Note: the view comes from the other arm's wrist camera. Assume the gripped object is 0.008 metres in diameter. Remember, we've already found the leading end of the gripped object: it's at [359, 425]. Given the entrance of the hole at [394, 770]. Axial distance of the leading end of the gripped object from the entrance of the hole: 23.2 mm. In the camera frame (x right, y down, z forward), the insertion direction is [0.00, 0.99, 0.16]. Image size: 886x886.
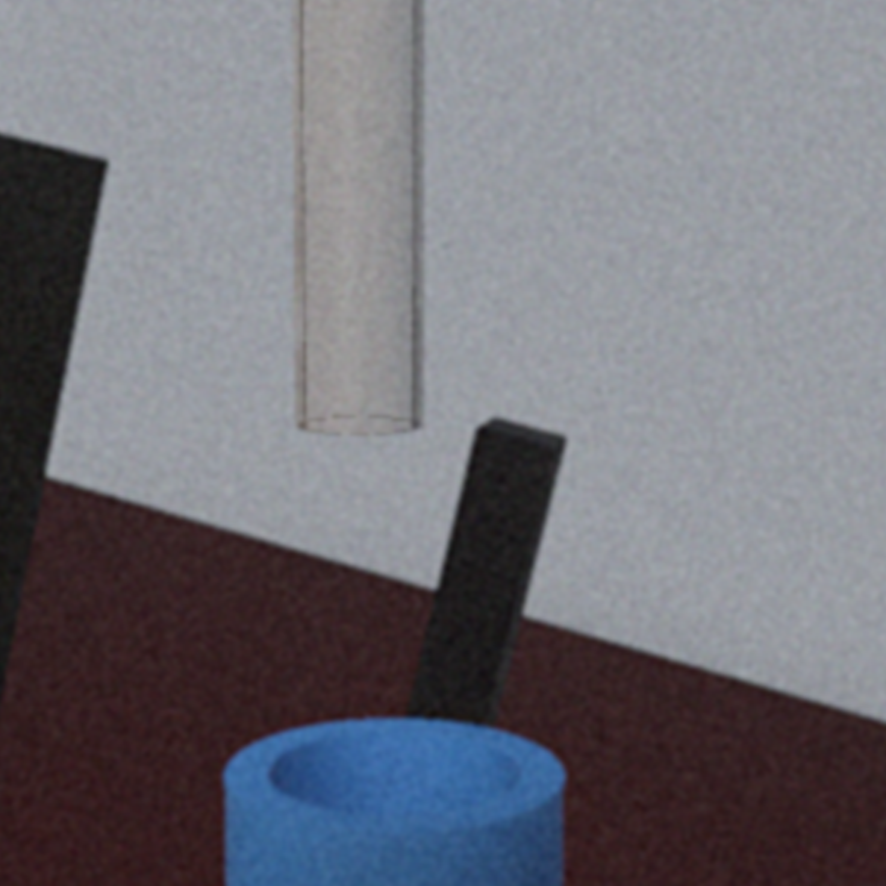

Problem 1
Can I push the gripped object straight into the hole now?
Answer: Yes. It's lined up and straight, so guide it straight in.
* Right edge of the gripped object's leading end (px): [423, 425]
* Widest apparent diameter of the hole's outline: 252 px
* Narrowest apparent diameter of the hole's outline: 84 px
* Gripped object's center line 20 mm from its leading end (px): [358, 98]
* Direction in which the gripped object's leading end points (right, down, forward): [0.00, 0.99, 0.16]
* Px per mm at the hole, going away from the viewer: 5.1
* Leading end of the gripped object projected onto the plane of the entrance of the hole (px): [360, 782]
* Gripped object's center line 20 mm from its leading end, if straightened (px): [358, 98]
